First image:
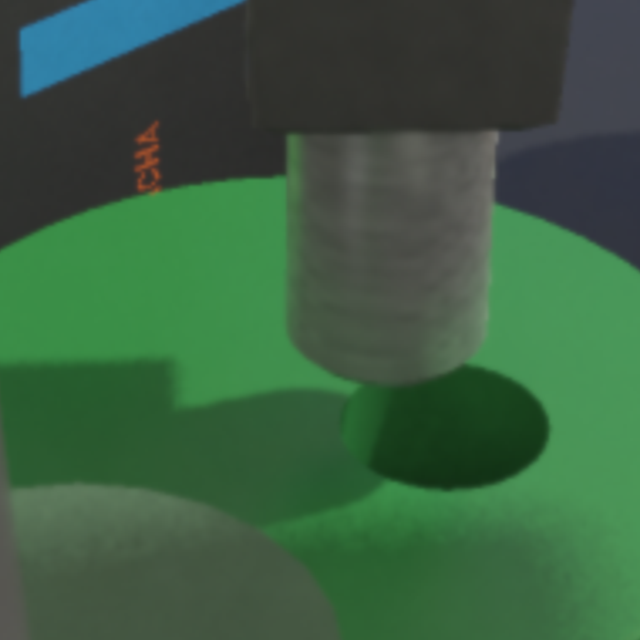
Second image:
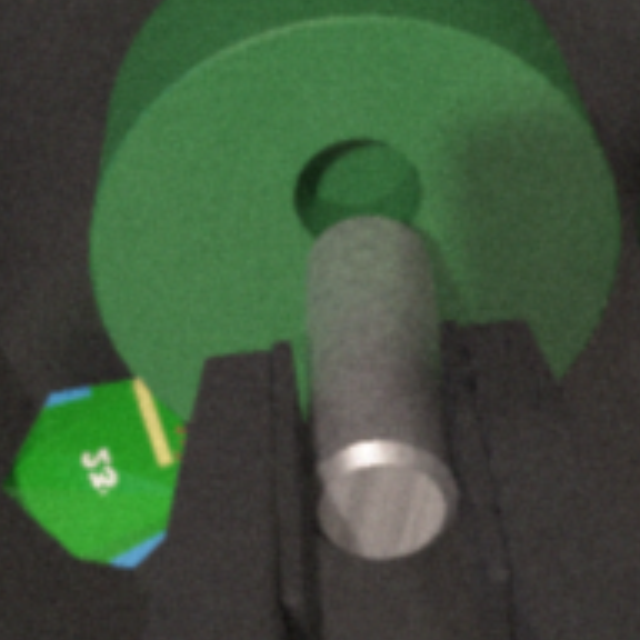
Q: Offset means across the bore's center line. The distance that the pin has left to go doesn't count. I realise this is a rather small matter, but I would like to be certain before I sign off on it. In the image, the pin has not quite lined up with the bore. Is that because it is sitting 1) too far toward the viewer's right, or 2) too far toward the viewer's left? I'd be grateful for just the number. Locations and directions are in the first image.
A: 2

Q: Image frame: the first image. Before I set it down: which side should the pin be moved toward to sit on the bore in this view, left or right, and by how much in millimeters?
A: Right, 3.9 millimeters

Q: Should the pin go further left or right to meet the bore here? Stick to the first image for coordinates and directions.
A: right

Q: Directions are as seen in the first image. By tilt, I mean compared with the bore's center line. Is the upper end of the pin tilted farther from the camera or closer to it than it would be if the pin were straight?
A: farther

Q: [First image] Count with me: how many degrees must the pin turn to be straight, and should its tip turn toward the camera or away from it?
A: 2 degrees, away from the camera.

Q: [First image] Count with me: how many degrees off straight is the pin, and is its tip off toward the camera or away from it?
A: 2 degrees, toward the camera.
